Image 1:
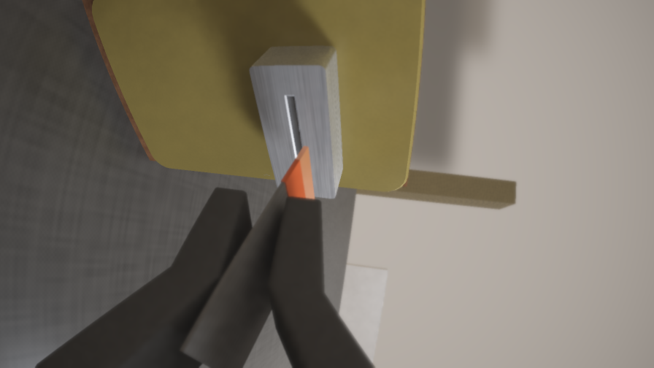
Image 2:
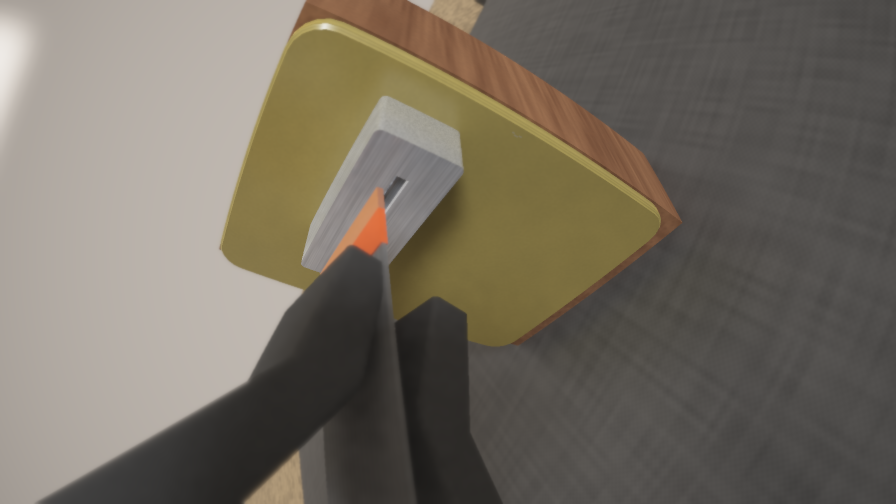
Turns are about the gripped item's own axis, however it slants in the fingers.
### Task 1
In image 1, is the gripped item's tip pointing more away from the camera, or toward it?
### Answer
Away
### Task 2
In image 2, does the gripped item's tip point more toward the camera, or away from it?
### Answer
Away
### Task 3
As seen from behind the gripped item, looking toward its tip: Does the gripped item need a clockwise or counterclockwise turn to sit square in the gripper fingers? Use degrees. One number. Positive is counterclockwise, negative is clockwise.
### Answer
-7.6
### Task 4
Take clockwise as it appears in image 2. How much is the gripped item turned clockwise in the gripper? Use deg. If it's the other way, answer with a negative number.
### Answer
-7.6
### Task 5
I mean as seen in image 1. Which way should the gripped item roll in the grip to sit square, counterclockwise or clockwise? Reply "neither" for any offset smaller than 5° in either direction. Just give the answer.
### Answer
Clockwise
